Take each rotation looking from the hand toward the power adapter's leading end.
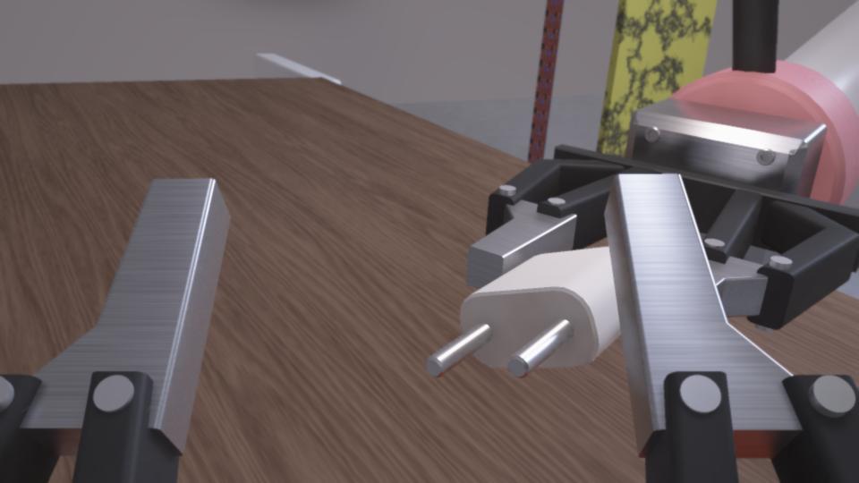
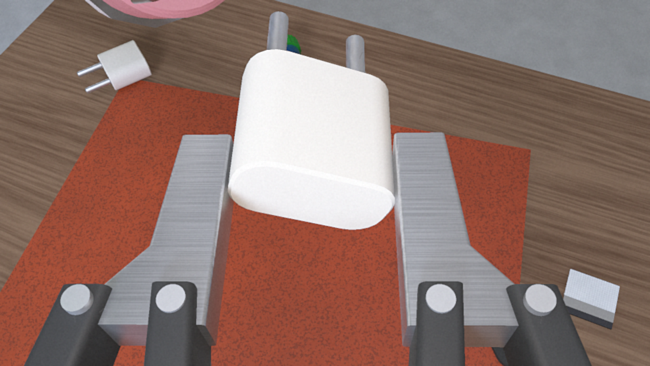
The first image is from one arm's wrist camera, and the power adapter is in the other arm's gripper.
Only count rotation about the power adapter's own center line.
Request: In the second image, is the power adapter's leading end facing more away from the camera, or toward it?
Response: away
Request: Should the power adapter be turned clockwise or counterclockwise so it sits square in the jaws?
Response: counterclockwise
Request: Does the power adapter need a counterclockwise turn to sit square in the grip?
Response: yes
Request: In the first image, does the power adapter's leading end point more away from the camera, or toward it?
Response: toward
